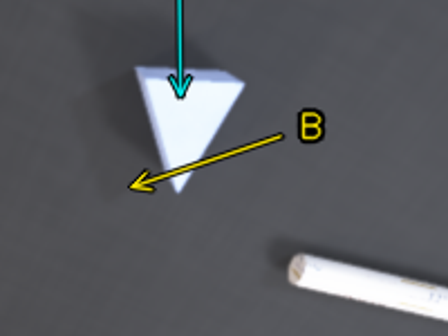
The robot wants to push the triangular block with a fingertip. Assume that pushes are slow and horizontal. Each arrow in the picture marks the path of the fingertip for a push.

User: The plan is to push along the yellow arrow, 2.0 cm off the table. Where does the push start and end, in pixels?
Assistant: From (280, 136) to (132, 186)

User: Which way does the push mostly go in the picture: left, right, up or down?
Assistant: left

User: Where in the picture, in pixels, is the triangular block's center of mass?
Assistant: (181, 112)

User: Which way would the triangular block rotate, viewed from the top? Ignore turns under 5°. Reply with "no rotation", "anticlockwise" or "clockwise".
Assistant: clockwise
